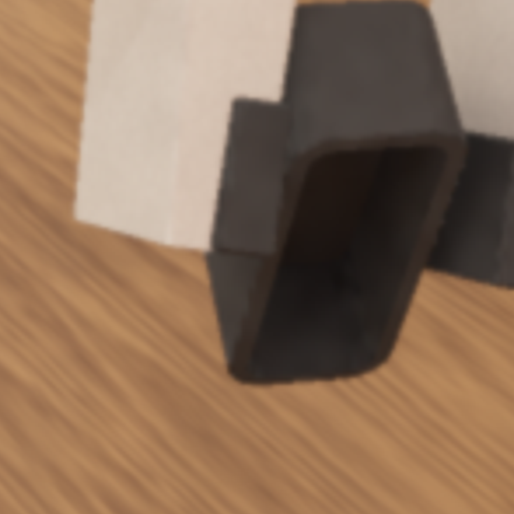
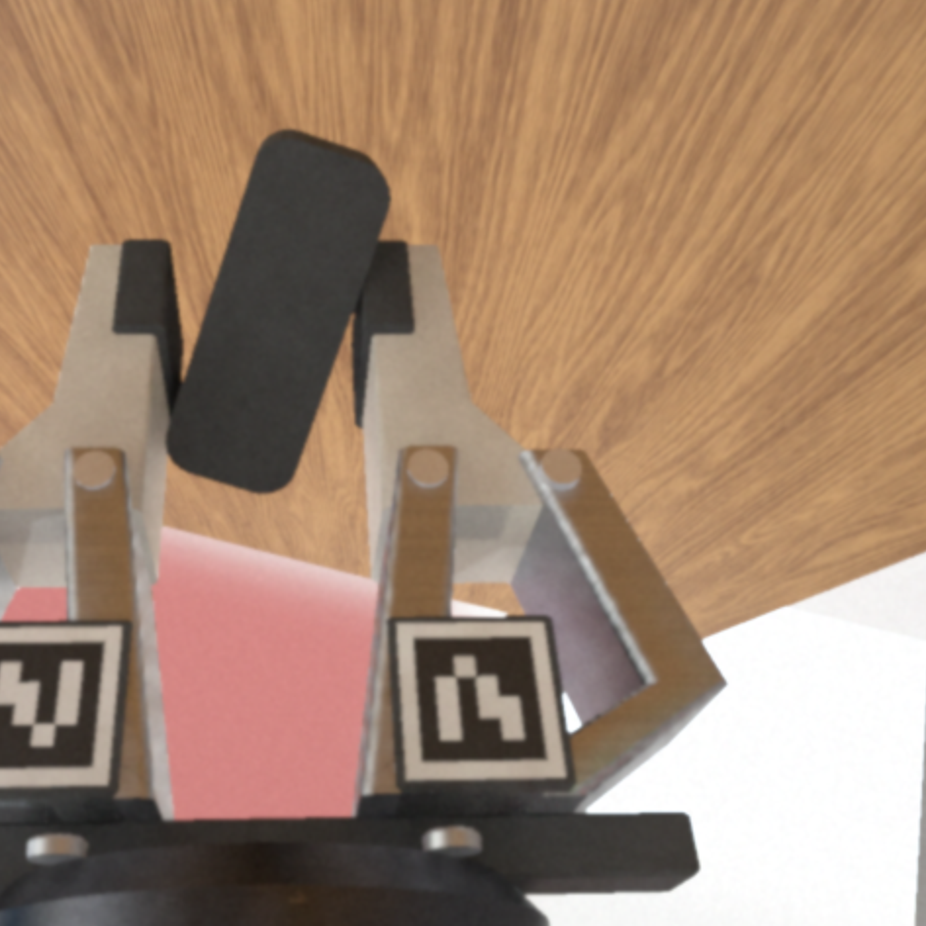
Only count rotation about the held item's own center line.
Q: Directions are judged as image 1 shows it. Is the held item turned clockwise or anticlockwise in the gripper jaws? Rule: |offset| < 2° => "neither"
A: Anticlockwise
